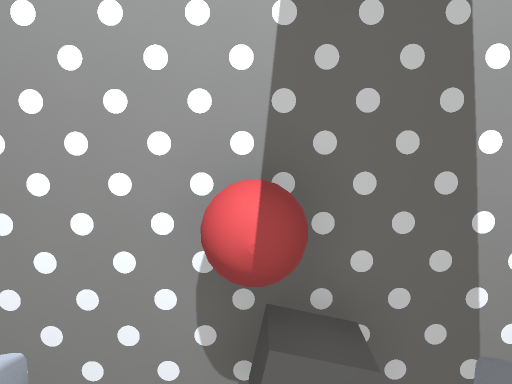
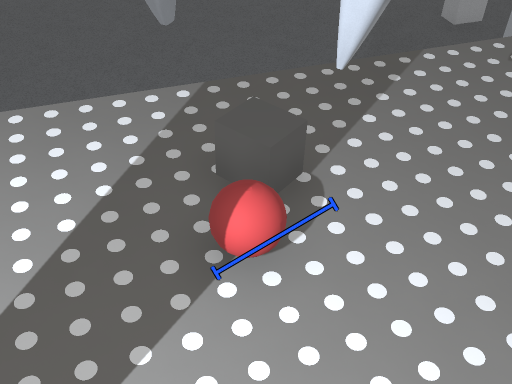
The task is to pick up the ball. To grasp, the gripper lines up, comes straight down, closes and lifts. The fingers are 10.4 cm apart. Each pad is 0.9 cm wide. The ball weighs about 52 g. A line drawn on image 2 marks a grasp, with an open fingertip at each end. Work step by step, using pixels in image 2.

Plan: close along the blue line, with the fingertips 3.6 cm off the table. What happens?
Open fingertips: (215, 273) and (333, 204)
Way in: clear.
Between the pads: nothing. They close 0.2 cm to the side of it.
Answer: The fingers miss it, and close on air.
